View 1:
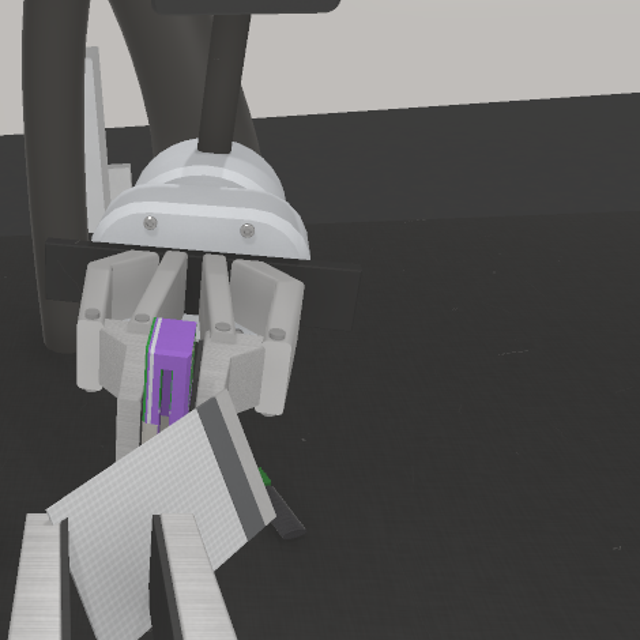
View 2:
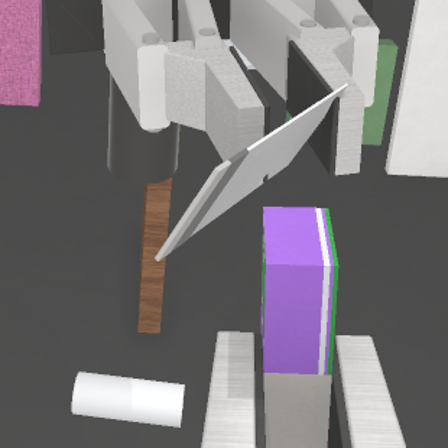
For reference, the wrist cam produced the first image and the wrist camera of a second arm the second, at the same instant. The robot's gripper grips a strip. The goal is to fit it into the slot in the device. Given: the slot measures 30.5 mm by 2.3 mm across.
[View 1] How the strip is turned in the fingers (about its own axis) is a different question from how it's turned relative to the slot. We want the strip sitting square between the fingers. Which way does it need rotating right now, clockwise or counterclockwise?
It needs rotating clockwise, by 32°.

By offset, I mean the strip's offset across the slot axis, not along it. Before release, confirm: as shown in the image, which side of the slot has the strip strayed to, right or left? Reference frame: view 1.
Right

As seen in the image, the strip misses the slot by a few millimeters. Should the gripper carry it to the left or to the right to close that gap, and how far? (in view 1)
To the left, 19.4 mm

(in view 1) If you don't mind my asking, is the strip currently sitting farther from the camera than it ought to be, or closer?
closer

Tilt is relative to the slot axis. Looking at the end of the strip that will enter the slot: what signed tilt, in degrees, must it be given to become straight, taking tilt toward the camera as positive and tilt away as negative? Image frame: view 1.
-3°

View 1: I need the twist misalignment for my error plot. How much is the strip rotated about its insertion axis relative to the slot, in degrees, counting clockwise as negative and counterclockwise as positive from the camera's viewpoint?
30°

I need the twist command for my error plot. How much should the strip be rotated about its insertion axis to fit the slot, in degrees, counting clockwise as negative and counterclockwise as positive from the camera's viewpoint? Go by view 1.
-30°

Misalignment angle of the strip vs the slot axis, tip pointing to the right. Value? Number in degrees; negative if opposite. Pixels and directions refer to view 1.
34
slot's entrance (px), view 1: (163, 425)
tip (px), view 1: (250, 452)
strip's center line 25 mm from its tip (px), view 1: (173, 512)
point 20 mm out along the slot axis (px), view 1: (153, 479)
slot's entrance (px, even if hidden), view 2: (291, 303)
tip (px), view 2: (184, 217)
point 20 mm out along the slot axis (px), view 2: (286, 235)
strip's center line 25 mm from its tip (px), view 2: (256, 167)
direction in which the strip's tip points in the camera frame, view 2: [-0.62, 0.26, -0.74]
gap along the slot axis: 14.9 mm
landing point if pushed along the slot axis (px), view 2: (179, 267)
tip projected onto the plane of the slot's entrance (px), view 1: (250, 412)
